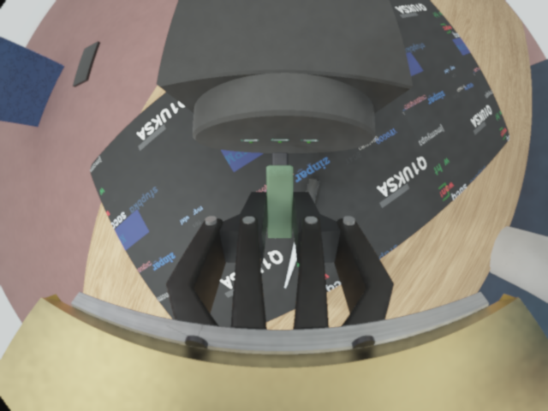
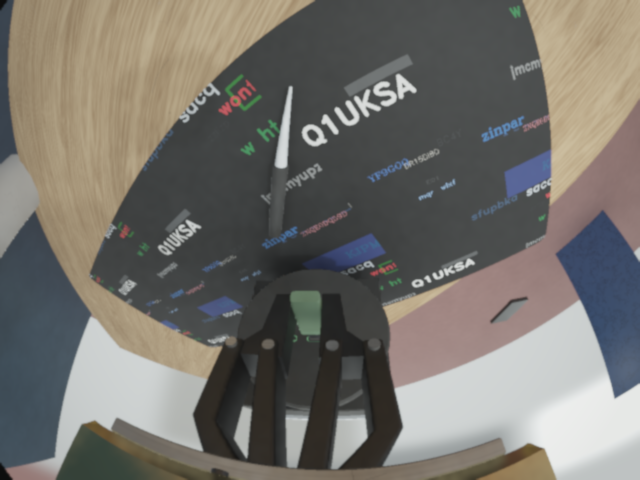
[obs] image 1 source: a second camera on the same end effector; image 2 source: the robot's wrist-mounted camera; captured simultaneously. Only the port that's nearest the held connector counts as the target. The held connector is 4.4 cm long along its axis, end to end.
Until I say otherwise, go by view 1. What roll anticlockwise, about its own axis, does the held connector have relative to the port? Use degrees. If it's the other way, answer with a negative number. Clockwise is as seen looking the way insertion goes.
0
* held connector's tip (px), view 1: [279, 152]
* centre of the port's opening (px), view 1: [279, 139]
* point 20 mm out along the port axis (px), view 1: [279, 177]
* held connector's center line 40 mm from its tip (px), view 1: [279, 229]
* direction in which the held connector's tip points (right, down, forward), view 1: [0.00, -1.00, -0.10]
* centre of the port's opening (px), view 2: [315, 338]
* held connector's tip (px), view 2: [314, 334]
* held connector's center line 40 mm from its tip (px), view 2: [306, 301]
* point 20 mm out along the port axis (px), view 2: [311, 325]
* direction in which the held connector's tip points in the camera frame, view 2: [0.04, 0.70, 0.71]
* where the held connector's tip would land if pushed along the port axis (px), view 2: [315, 338]
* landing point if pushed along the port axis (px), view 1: [279, 139]
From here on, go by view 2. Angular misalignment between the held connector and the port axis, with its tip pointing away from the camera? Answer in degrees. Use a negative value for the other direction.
0
